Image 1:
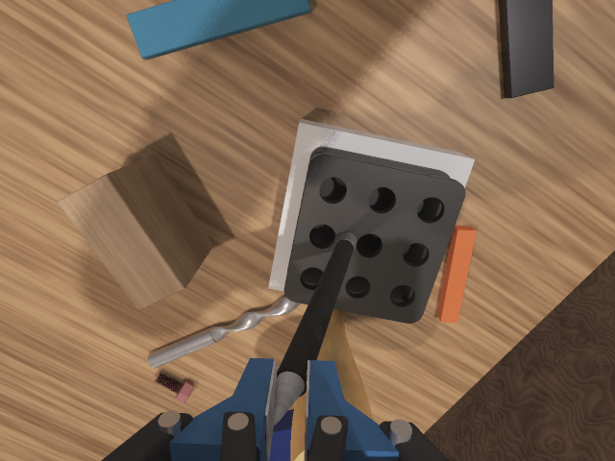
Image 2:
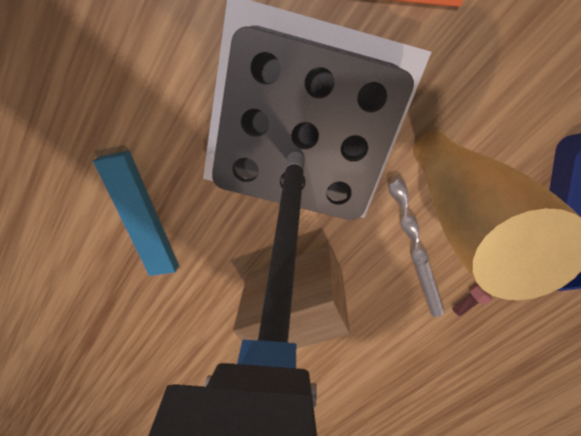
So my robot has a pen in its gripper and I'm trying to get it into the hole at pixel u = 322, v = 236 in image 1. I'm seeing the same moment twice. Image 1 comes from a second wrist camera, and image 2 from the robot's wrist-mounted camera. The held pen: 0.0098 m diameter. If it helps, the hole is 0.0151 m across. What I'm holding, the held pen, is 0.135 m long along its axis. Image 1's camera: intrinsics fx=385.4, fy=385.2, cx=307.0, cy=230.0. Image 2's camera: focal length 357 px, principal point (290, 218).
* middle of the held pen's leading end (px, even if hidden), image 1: (348, 239)
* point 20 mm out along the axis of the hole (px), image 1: (322, 250)
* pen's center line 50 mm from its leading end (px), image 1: (332, 277)
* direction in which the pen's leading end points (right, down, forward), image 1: [0.23, -0.32, 0.92]
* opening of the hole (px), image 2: (292, 181)
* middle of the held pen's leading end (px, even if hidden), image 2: (296, 158)
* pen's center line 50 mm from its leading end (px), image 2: (288, 217)
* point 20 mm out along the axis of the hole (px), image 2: (290, 197)
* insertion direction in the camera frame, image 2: [0.05, -0.49, 0.87]
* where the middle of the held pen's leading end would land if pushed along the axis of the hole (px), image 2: (296, 157)
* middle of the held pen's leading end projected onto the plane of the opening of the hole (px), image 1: (347, 238)
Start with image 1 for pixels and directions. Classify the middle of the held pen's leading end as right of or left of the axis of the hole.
right
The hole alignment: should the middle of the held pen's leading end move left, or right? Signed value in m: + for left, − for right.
+0.014
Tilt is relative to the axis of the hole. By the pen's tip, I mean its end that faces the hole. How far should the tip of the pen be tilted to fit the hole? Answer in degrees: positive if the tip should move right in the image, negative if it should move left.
-11.6°
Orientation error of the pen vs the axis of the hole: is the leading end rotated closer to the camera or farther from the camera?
farther
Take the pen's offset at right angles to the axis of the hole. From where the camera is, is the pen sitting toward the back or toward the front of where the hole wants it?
back
